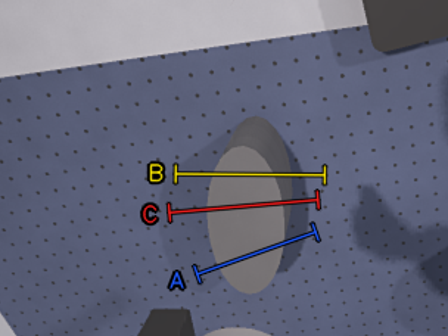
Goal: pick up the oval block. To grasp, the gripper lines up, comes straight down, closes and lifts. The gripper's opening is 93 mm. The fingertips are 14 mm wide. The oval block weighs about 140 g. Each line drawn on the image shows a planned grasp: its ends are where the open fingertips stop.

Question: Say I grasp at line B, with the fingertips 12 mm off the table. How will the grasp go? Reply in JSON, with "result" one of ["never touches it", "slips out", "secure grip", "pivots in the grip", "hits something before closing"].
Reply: {"result": "secure grip"}
